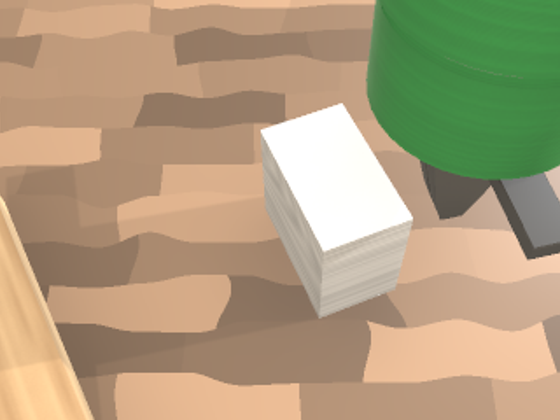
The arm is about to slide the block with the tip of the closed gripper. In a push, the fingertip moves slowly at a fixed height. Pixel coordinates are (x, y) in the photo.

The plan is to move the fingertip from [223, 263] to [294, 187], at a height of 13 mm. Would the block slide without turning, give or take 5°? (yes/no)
no
